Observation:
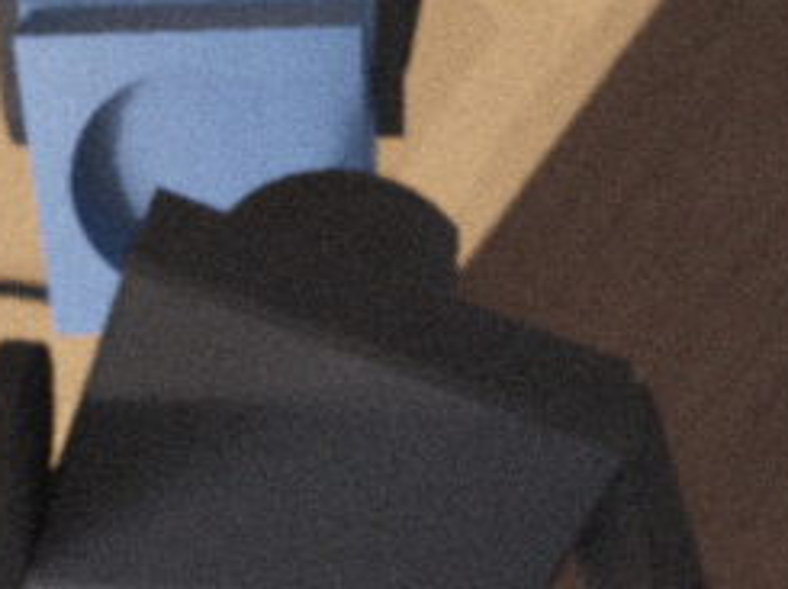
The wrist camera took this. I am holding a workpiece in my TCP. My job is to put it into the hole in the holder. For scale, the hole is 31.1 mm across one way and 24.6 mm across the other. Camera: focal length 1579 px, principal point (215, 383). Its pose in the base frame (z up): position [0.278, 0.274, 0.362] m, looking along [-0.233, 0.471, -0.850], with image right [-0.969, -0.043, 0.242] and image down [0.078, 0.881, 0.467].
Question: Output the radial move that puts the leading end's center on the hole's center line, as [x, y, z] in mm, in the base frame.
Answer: [16.7, 0.1, -5.8]
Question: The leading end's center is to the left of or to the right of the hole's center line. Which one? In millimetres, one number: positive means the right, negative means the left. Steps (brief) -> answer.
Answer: Leading end at (339, 291), hole at (197, 190)
Gap along the axis ≈ 22.3 mm
Pushed straight in, it lands at (344, 200)
Its miss has a component of 146.9 px to the right
Scale that way ≈ 8.35 px/mm
Offset = 146.9 / 8.35 = 17.6 mm
Final answer: +17.6
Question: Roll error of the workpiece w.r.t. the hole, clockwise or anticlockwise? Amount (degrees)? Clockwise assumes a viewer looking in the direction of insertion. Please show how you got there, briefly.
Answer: Across its leading end, its midline runs from (245, 256) to (432, 326)
Matched to the hole, that would run from (240, 289) to (440, 293)
So it's rolled about 22° clockwise
Final answer: clockwise, 22 degrees
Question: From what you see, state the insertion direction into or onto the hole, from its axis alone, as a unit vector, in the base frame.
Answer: [-0.33, -0.08, -0.94]
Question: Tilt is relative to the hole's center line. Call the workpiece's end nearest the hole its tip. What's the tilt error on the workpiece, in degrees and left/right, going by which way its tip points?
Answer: 3° right
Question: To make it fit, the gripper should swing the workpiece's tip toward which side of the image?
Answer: Left
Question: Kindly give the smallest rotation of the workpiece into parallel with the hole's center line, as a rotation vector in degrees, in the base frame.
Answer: [1, -4, 0]
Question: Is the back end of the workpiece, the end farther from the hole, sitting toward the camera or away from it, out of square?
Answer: Away from it
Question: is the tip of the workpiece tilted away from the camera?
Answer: no
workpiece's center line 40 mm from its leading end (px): (297, 523)
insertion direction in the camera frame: [0.09, -0.54, 0.84]
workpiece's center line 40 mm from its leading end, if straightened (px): (326, 518)
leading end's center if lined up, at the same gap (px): (176, 280)
